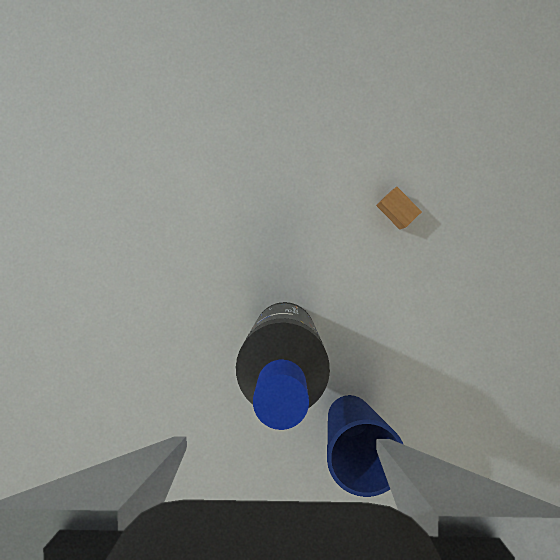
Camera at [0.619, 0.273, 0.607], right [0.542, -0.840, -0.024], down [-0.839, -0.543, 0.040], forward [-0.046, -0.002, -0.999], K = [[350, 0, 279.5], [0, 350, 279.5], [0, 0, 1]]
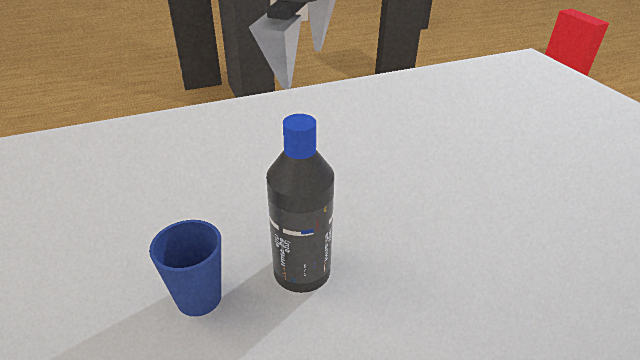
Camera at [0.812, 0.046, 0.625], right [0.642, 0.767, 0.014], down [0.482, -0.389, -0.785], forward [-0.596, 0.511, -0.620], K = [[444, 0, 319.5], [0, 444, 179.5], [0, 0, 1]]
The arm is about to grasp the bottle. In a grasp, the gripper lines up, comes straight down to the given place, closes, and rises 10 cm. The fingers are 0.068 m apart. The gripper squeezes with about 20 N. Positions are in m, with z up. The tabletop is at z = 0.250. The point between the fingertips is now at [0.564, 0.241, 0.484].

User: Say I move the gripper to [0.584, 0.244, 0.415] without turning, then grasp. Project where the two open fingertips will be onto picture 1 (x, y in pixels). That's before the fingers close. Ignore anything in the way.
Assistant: [236, 346] and [360, 346]

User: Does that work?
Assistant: No.

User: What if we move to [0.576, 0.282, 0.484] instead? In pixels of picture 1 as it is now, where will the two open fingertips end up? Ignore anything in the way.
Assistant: [108, 352] and [298, 353]

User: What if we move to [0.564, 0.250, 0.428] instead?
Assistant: [202, 377] and [333, 378]

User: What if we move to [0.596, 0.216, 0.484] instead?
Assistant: [293, 405] and [487, 407]

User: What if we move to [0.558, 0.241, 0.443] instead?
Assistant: [203, 409] and [347, 411]
